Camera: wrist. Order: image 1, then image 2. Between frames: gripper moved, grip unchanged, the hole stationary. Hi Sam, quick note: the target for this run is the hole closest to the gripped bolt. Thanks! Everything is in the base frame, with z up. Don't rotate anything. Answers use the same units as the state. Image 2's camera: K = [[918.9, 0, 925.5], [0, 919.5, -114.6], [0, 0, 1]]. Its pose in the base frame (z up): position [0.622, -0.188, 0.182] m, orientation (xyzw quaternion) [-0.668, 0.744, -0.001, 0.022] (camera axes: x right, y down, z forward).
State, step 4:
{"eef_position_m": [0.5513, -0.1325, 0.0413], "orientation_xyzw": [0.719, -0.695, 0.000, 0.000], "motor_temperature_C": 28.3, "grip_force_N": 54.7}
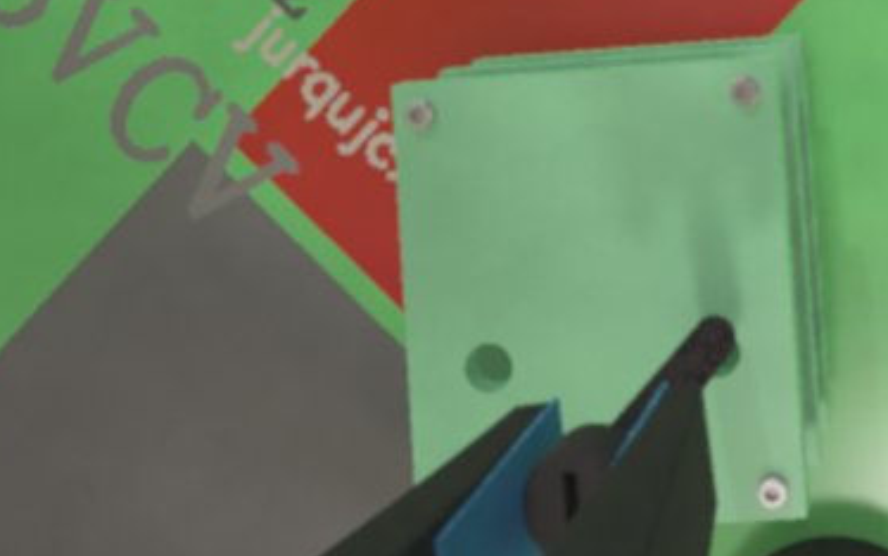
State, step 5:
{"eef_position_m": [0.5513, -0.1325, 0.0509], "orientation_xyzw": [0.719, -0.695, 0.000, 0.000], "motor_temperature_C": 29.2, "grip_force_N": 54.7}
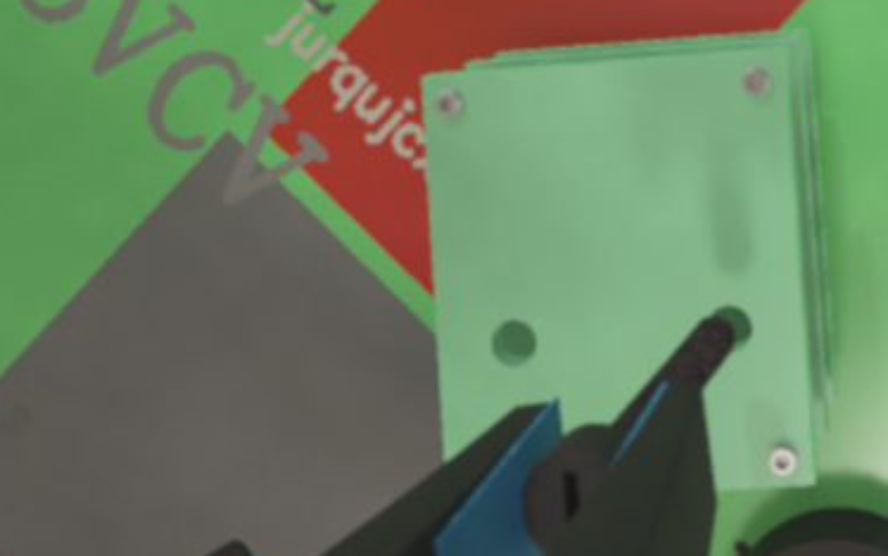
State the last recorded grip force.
54.7 N
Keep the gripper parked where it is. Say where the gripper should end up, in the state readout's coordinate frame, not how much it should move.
[0.5513, -0.1325, 0.0509]
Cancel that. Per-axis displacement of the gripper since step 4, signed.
[0.0000, 0.0000, 0.0096]
